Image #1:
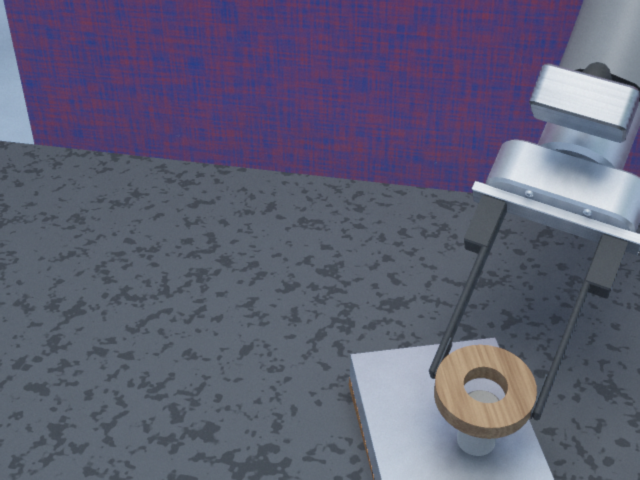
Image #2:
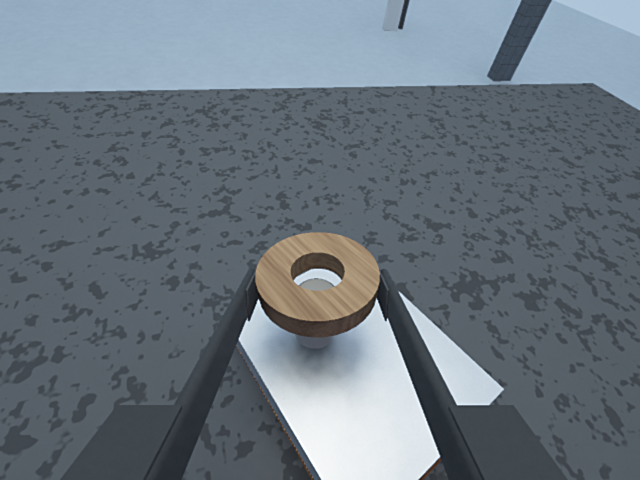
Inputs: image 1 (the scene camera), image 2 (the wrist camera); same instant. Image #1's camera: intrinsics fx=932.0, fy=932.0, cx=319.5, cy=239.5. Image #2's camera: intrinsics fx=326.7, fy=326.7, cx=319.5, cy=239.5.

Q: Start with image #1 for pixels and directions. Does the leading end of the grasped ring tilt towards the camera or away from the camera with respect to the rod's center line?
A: away
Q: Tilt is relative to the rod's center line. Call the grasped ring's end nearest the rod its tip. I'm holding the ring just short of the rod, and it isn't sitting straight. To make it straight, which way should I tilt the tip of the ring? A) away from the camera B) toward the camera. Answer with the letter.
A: B
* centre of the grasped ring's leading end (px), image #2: [317, 287]
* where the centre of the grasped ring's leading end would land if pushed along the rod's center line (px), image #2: [317, 293]
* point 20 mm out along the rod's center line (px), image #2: [318, 265]
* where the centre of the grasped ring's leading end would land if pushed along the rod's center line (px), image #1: [482, 402]
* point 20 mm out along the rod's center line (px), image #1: [486, 378]
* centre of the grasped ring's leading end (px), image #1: [483, 396]
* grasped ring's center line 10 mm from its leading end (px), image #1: [485, 385]
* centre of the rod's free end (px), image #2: [316, 293]
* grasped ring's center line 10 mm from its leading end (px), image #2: [317, 271]
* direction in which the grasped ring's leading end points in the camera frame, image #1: [0.00, 0.70, 0.72]
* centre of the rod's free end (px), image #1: [482, 402]
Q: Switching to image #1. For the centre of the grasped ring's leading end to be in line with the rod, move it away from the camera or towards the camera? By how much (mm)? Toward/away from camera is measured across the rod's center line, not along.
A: towards, 0.2 mm
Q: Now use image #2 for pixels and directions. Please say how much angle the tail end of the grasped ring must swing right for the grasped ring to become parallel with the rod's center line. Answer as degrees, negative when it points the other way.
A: 2
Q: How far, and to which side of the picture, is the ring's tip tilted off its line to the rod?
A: 2° to the right
